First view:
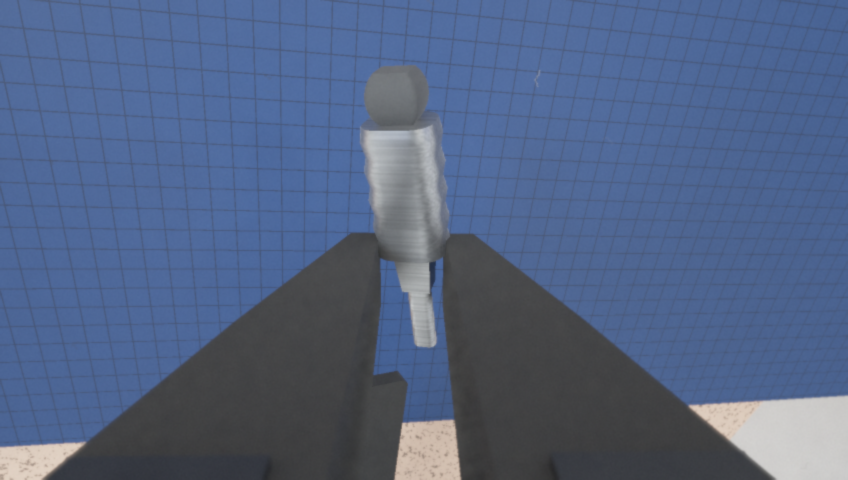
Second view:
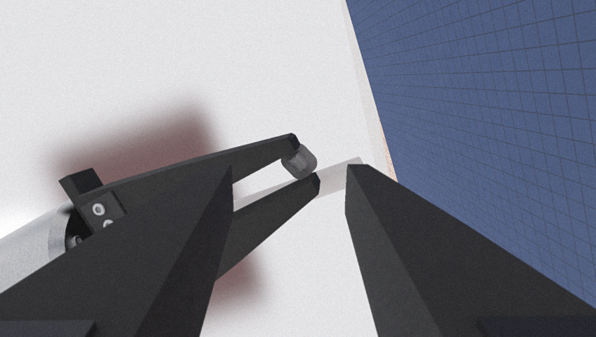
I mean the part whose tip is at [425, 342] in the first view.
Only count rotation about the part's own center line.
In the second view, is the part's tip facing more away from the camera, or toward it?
Toward
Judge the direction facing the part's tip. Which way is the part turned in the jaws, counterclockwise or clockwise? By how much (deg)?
Counterclockwise, 16 degrees
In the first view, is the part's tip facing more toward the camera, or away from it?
Away
